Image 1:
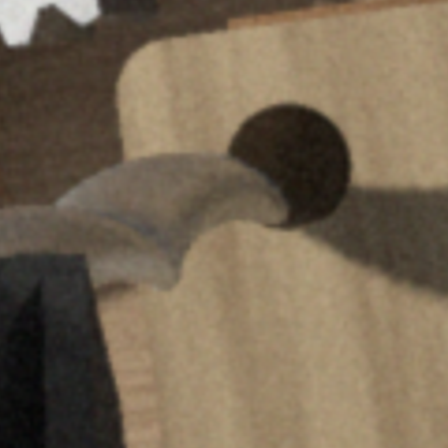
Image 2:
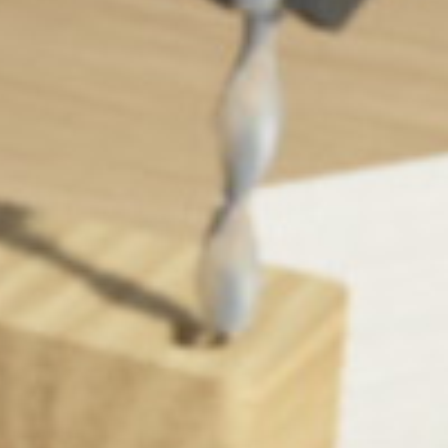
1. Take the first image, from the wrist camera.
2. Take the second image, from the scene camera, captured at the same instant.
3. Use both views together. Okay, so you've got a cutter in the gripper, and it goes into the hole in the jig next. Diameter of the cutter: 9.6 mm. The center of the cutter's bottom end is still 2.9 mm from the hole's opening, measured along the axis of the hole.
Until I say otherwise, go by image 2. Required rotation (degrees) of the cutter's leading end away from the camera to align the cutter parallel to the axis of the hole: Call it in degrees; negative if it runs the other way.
2
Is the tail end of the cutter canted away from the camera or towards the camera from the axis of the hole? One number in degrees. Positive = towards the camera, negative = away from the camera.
-2
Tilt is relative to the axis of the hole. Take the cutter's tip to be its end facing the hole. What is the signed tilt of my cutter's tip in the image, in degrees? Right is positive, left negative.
-3°
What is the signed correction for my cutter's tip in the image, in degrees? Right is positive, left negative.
3°
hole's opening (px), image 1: (288, 166)
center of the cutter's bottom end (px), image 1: (235, 187)
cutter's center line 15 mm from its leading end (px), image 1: (164, 218)
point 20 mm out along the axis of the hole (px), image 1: (207, 192)
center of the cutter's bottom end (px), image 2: (221, 322)
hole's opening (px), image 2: (195, 336)
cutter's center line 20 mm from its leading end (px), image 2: (237, 194)
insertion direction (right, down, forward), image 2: [-0.03, 0.96, 0.28]
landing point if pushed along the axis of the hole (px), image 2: (219, 340)
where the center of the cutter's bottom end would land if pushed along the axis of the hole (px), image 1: (246, 183)
